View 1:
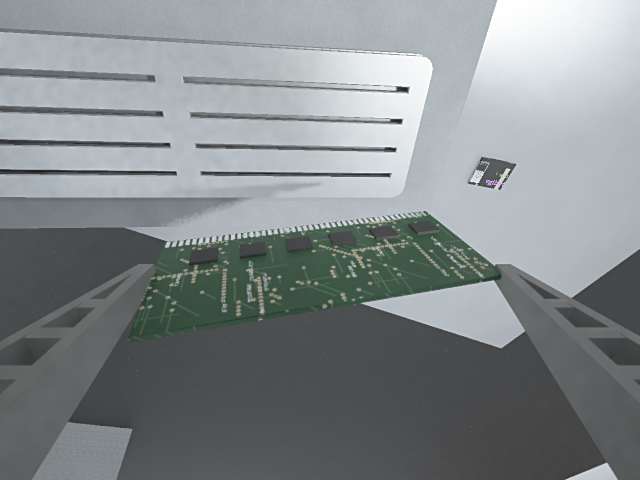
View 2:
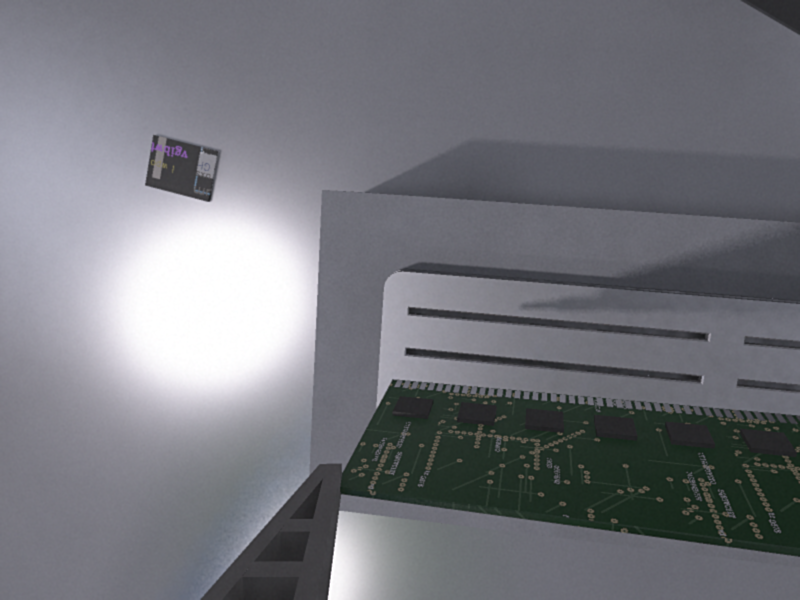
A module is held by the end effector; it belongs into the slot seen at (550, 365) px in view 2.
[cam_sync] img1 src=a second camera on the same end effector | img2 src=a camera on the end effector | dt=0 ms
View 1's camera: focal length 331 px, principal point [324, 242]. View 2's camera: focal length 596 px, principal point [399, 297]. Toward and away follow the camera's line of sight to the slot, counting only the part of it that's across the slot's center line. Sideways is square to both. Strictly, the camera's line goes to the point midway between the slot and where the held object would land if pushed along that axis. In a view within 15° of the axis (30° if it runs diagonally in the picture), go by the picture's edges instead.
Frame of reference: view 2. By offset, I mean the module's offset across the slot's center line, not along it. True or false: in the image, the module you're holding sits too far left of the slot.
False
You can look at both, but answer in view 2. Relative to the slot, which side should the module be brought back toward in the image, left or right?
Left
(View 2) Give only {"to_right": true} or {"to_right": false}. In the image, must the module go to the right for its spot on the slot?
{"to_right": false}
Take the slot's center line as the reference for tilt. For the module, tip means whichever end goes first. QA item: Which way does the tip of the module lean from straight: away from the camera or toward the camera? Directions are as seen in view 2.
The tip leans 5.1° toward the camera.
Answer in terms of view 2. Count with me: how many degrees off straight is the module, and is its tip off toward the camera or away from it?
5.1 degrees, toward the camera.
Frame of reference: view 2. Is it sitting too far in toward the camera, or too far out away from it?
Too far in toward the camera
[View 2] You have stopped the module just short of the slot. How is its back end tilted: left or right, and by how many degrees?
Left, 10.7°
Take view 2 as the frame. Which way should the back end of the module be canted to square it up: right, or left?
It should be canted right.
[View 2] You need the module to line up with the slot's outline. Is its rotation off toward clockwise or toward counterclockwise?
It's off toward counterclockwise.
